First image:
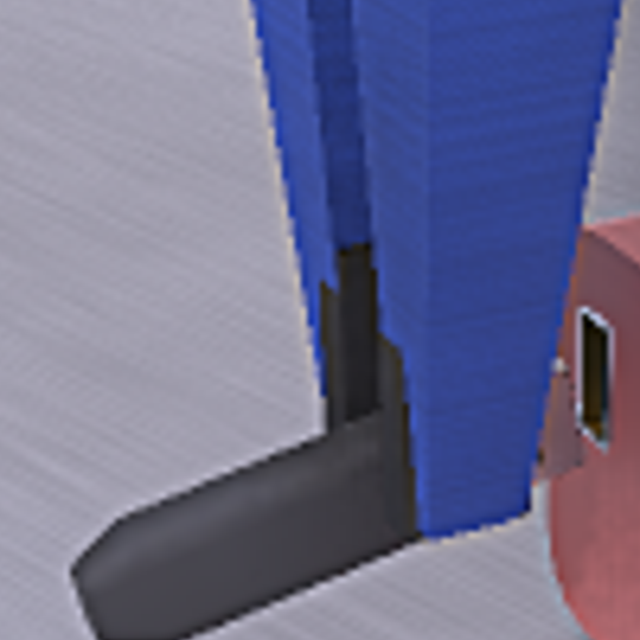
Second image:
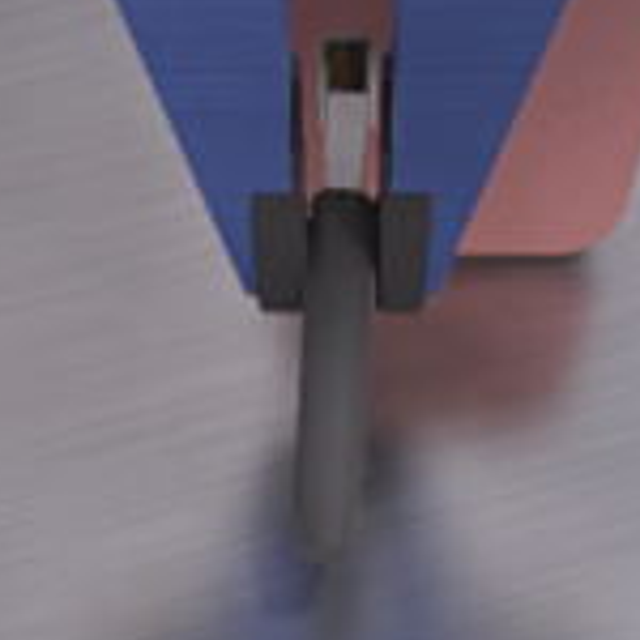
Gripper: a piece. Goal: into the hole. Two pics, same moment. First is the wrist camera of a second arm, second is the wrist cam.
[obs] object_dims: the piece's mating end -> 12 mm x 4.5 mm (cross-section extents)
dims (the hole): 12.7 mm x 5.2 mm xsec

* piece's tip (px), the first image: (569, 406)
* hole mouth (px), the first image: (594, 378)
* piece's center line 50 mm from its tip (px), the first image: (117, 594)
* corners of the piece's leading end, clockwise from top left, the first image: (549, 347), (568, 365), (588, 463), (570, 445)
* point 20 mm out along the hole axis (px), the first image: (419, 418)
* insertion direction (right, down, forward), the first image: [0.88, -0.25, 0.41]
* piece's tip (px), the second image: (348, 120)
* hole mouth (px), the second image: (347, 84)
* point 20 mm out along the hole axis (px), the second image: (348, 225)
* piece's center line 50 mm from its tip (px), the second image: (326, 527)
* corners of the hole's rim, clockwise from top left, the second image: (325, 40), (370, 40), (368, 125), (326, 125)
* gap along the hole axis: 3.1 mm
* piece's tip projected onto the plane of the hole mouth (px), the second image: (348, 100)
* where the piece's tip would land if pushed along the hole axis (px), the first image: (595, 400)
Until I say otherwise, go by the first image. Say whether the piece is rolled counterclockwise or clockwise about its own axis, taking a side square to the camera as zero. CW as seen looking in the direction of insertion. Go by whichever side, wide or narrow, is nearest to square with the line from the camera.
clockwise
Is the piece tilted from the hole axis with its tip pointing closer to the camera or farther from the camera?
closer
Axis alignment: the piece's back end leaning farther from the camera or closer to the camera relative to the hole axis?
farther
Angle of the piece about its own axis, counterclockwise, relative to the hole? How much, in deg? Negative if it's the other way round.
0
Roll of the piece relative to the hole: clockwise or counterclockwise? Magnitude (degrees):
0°
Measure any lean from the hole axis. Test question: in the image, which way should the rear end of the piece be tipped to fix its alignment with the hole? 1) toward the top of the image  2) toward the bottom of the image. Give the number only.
1
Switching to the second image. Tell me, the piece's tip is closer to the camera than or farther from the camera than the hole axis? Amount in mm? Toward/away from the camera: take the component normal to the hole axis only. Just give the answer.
farther, 2.4 mm
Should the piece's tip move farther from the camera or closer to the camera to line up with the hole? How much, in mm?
closer, 2.4 mm
